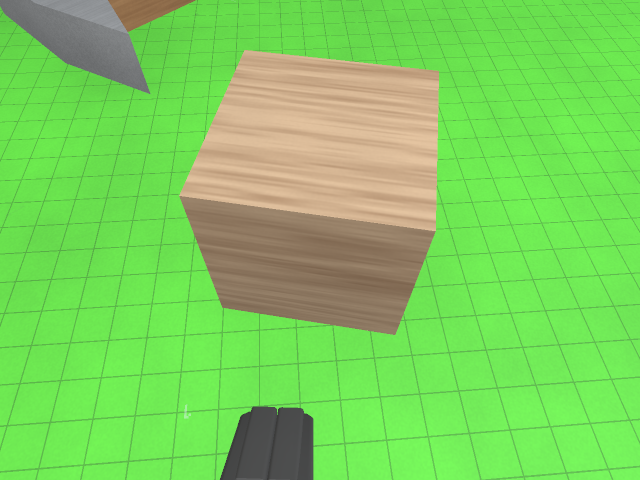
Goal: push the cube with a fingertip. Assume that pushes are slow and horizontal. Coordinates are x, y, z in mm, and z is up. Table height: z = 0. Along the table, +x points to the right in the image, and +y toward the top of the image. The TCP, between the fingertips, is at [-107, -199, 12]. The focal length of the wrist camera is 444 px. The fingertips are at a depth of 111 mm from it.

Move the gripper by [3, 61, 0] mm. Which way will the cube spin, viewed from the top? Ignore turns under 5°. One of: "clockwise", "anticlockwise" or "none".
clockwise

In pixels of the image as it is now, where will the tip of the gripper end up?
[296, 223]

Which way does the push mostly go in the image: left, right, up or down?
up

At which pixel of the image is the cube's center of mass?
[322, 197]

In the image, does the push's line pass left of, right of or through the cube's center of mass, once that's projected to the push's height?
Left of it

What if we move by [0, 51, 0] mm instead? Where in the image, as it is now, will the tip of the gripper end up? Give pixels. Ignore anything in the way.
[286, 247]
